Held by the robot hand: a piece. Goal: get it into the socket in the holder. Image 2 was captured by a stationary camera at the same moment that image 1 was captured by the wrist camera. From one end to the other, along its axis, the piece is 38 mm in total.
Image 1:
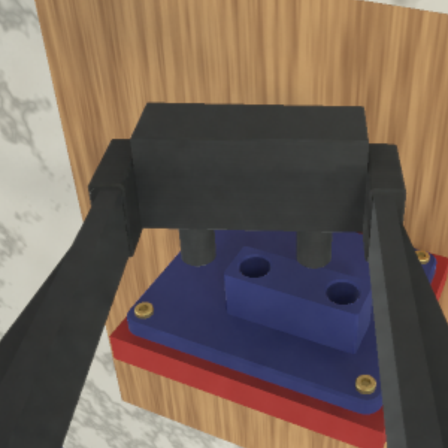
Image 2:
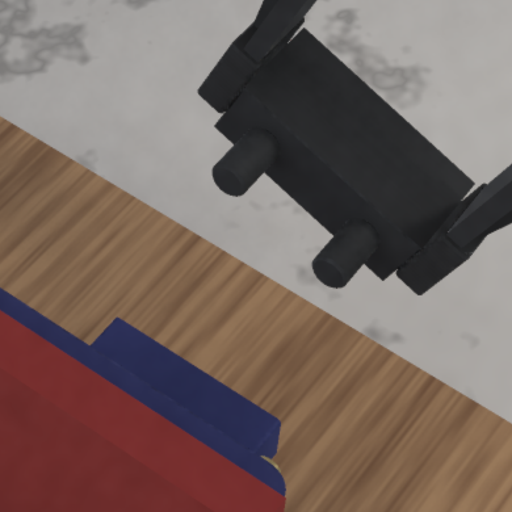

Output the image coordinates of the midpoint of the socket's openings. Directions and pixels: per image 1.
(297, 278)
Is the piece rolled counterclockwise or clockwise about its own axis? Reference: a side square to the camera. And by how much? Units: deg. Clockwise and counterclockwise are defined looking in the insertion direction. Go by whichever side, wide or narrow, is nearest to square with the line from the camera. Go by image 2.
1° counterclockwise
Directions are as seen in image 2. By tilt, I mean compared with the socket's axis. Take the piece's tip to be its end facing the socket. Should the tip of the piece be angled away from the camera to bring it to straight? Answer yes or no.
yes
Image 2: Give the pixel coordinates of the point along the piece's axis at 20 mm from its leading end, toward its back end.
(328, 170)
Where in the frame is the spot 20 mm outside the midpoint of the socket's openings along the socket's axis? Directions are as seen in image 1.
(298, 225)
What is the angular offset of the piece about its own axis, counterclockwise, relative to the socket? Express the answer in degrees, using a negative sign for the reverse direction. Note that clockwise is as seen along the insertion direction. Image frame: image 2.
22
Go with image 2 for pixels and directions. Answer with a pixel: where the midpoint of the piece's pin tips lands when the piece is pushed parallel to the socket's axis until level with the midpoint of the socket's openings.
(197, 317)
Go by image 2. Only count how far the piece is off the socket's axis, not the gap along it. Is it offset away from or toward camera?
Toward
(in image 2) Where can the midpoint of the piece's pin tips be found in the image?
(277, 228)
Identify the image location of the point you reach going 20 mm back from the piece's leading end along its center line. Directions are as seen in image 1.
(254, 189)
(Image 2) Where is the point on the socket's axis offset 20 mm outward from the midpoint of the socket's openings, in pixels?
(249, 322)
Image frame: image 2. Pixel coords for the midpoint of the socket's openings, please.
(195, 385)
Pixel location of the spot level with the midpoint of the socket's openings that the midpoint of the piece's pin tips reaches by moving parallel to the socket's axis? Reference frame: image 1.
(259, 336)
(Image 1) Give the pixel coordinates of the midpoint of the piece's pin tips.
(256, 258)
